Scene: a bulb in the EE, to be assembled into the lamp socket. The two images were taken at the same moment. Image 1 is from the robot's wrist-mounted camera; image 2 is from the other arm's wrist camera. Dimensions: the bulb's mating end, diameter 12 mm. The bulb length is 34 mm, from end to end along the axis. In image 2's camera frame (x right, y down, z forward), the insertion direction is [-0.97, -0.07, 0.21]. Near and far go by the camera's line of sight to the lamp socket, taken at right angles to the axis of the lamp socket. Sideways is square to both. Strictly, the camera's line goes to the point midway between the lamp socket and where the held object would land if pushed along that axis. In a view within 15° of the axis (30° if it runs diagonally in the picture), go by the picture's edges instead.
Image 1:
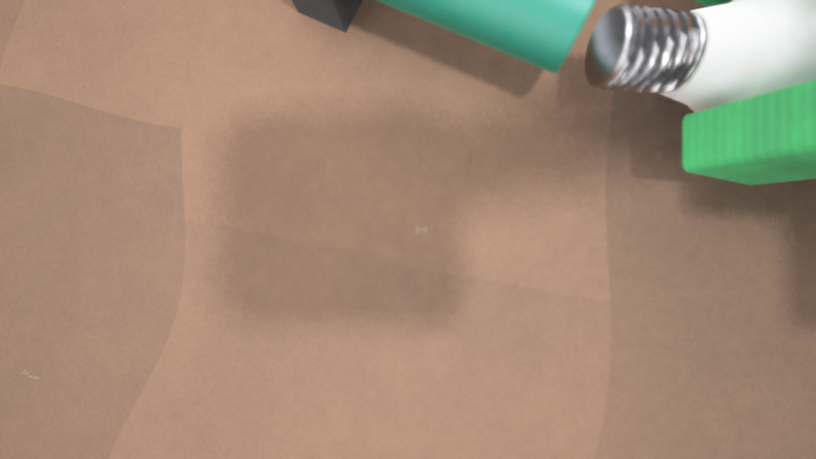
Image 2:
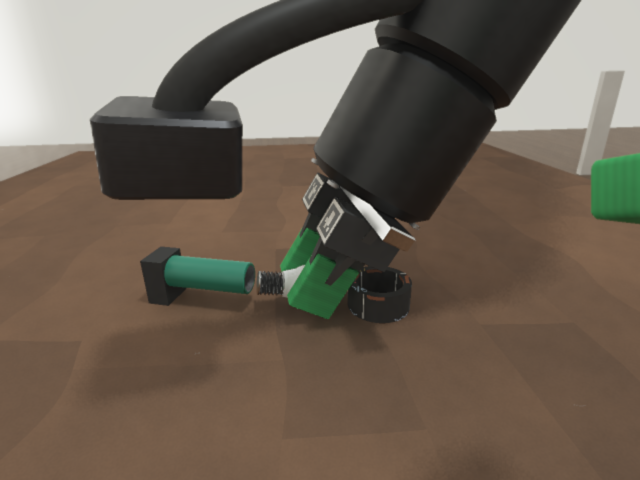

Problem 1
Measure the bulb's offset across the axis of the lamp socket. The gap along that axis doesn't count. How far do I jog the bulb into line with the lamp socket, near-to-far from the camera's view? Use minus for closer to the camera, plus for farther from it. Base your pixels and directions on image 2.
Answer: +0.9 mm
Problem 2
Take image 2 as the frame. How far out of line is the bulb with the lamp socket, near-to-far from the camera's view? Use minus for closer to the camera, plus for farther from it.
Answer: -0.9 mm
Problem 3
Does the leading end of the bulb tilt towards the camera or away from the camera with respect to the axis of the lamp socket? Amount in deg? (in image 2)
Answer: towards, 26 degrees
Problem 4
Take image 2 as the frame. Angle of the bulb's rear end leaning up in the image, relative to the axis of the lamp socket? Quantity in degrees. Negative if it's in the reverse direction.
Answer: 3
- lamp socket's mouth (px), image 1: (582, 23)
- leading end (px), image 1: (603, 47)
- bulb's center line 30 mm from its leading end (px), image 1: (781, 63)
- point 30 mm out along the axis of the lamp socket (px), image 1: (780, 101)
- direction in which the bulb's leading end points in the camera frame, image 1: [-1.00, -0.04, -0.09]
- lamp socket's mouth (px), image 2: (249, 278)
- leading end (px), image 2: (257, 282)
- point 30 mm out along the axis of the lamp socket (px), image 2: (310, 284)
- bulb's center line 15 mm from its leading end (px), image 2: (288, 283)
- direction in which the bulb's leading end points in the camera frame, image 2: [-0.97, -0.07, -0.24]
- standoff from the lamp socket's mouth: 4.6 mm
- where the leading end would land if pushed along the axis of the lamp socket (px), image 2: (248, 281)
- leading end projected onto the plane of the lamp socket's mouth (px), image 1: (575, 36)
